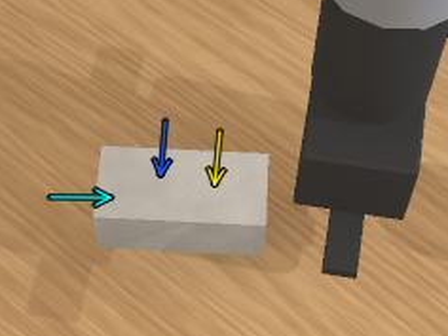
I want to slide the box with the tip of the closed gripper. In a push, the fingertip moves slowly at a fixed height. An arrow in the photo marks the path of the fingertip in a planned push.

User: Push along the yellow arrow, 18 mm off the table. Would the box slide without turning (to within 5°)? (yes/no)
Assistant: no
